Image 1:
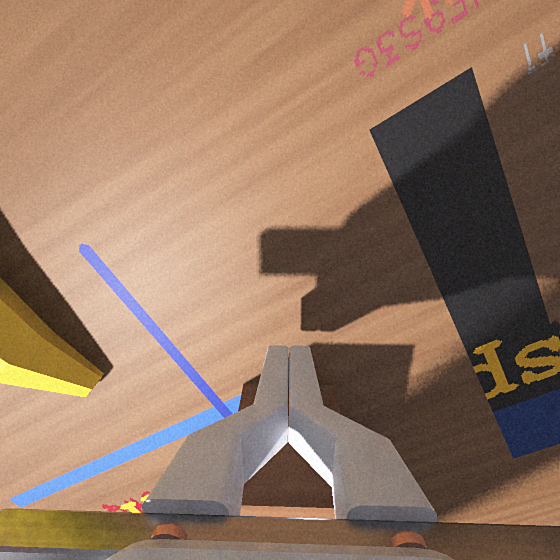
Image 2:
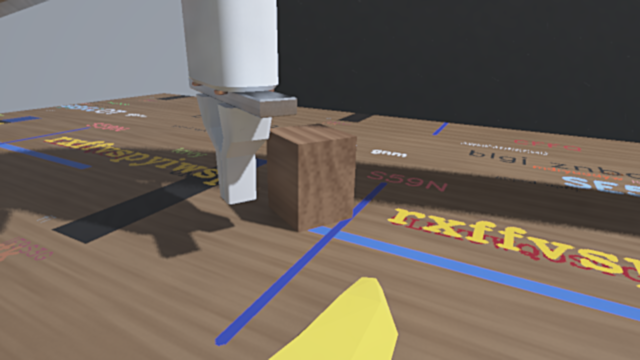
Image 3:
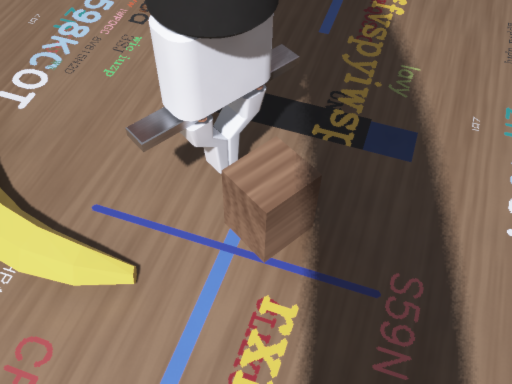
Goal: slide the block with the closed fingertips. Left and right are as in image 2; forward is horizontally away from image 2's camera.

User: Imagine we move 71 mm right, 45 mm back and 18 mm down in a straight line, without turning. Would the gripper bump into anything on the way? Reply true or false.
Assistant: true
